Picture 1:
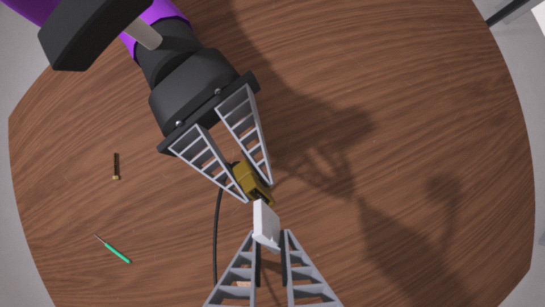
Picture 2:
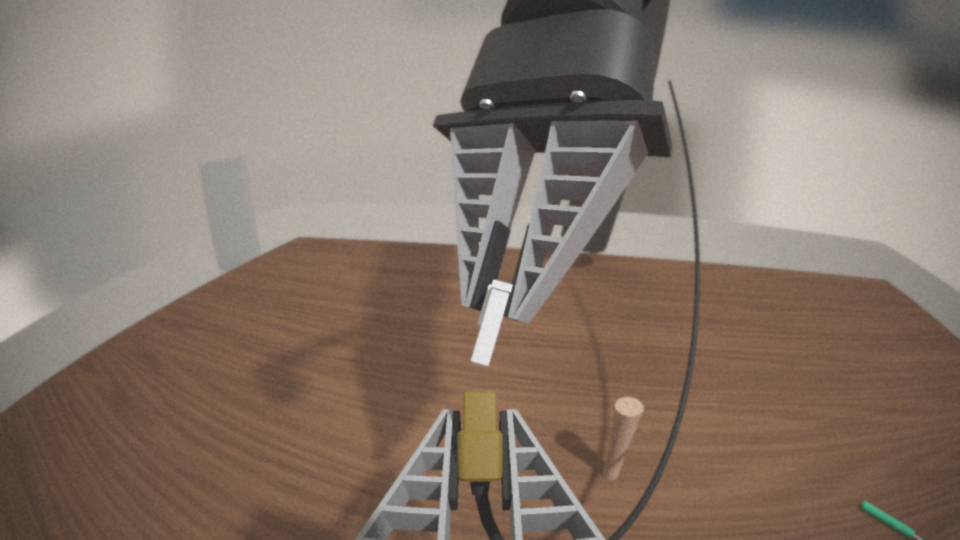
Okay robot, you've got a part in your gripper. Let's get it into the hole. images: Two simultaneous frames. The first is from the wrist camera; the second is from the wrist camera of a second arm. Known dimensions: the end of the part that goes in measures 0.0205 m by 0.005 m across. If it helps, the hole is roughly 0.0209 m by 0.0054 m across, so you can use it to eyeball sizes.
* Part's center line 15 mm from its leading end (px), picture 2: (494, 315)
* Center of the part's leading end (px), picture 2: (480, 363)
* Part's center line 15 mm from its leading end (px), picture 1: (268, 231)
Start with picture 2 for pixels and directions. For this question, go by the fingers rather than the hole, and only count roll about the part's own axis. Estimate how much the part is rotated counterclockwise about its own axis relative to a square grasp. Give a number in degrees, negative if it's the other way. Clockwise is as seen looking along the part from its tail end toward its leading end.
30
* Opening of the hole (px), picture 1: (261, 198)
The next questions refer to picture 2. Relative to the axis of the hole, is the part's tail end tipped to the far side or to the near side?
Near side
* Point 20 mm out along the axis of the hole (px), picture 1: (274, 223)
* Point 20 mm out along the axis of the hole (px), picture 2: (479, 328)
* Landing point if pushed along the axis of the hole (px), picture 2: (480, 394)
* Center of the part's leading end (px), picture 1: (266, 209)
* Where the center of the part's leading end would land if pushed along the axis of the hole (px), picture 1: (261, 198)
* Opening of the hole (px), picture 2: (479, 394)
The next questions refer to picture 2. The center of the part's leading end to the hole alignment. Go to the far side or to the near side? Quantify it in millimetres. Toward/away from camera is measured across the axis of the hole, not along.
0 mm
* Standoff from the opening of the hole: 9 mm
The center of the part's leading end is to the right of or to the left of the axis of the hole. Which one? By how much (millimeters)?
0 mm
